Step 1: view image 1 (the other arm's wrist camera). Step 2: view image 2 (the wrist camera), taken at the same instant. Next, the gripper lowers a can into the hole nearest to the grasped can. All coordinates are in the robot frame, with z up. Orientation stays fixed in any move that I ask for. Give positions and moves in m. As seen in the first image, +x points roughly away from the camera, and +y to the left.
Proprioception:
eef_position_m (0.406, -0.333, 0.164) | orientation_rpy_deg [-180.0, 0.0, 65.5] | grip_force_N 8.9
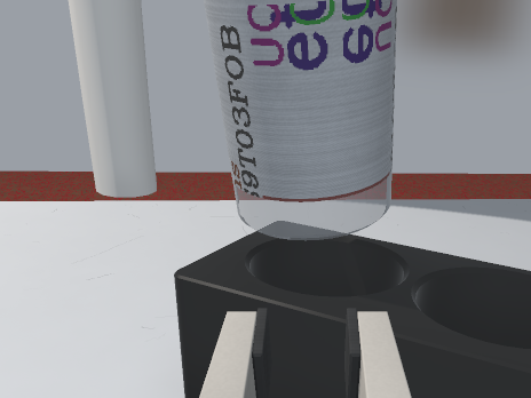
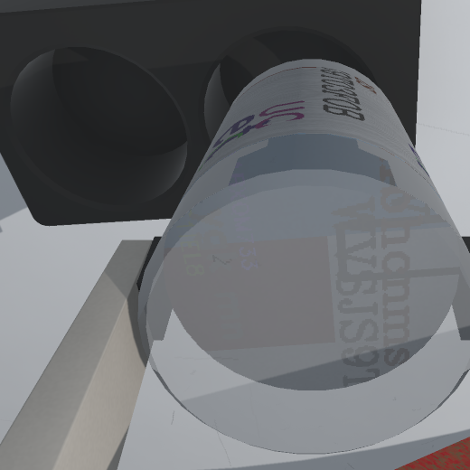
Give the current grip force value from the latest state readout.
8.9 N
